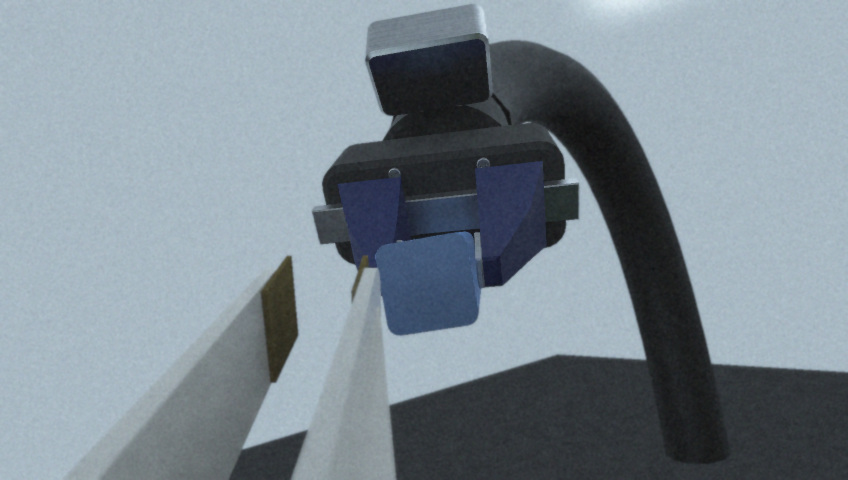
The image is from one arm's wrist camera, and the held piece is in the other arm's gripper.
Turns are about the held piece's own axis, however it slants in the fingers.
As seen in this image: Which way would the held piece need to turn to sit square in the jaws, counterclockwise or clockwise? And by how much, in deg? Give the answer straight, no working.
clockwise, 4°
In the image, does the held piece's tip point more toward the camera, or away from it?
toward
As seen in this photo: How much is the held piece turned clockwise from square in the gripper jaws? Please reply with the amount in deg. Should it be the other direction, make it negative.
-4
